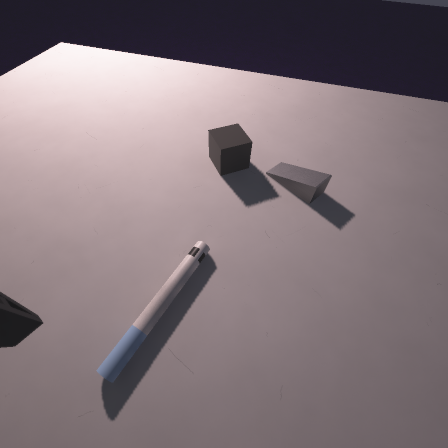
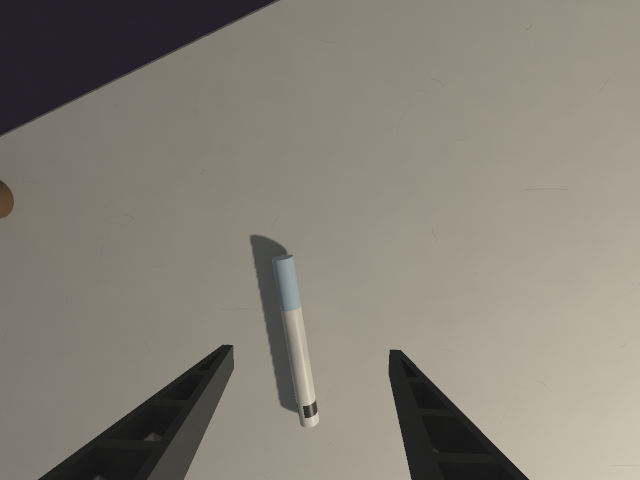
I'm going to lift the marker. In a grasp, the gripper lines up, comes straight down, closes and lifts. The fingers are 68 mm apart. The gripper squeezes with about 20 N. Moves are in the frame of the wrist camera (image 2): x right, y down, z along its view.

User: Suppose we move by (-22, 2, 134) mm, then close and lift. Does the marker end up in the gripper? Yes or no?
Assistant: Yes

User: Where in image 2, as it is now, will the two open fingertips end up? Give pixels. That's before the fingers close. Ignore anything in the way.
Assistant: (243, 308) and (329, 310)

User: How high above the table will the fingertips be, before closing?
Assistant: 4 mm
